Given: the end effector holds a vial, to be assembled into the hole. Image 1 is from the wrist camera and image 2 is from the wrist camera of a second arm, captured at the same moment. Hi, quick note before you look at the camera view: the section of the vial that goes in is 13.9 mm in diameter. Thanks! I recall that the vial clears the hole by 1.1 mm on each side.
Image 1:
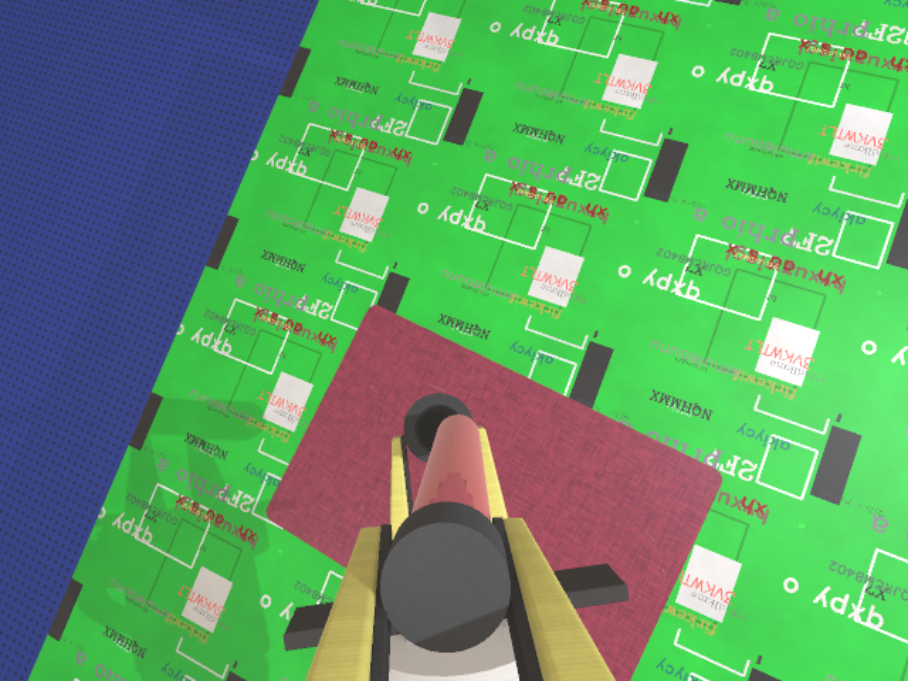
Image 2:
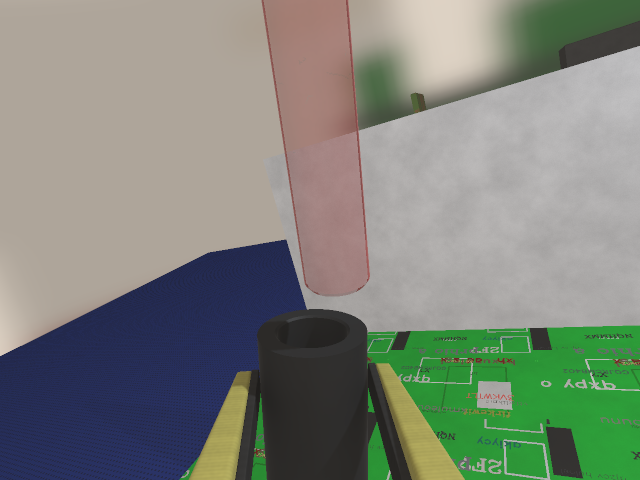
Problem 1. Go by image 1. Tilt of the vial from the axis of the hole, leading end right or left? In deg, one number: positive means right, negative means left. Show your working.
Leading end at (458, 435)
50 mm back along its center line: (454, 476)
If it were straight, that would be at (472, 436)
The difference has a component of 17.4 px left
At about 4.33 px/mm, that's 17.4 / 4.33 = 4.0 mm
Its rear end leans asin(4.0 / 50) = 5° that way, so its leading end points right
Answer: +5
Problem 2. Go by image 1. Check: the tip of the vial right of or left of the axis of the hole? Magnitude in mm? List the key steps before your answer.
Leading end at (458, 435), hole at (438, 428)
Gap along the axis ≈ 12.1 mm
Pushed straight in, it lands at (455, 435)
Its miss has a component of 17.0 px right
Scale that way ≈ 2.87 px/mm
Offset = 17.0 / 2.87 = 5.9 mm
Answer: 5.9 mm right
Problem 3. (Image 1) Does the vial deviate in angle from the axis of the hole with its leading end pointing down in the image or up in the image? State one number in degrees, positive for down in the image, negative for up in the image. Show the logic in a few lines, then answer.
Leading end at (458, 435)
50 mm back along its center line: (454, 476)
If it were straight, that would be at (472, 436)
The difference has a component of 40.2 px down in the image
At about 4.44 px/mm, that's 40.2 / 4.44 = 9.1 mm
Its rear end leans asin(9.1 / 50) = 10° that way, so its leading end points up in the image
Answer: -10
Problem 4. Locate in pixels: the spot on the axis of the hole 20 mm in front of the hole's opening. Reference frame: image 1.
(440, 428)
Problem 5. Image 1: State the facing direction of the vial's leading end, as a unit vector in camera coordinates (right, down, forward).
[0.04, -0.01, 1.00]
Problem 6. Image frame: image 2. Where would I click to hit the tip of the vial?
(337, 281)
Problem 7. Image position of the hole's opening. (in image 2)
(312, 329)
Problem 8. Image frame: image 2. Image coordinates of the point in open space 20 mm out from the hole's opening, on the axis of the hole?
(309, 243)
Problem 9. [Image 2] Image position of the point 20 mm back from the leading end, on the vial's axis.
(326, 190)
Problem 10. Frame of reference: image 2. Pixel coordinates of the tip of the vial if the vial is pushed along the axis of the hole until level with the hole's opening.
(338, 334)
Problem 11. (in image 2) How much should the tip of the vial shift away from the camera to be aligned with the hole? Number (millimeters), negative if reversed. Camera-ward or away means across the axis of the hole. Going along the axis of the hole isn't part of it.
+2.6
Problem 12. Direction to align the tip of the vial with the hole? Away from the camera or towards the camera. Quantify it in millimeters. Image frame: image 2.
2.6 mm away
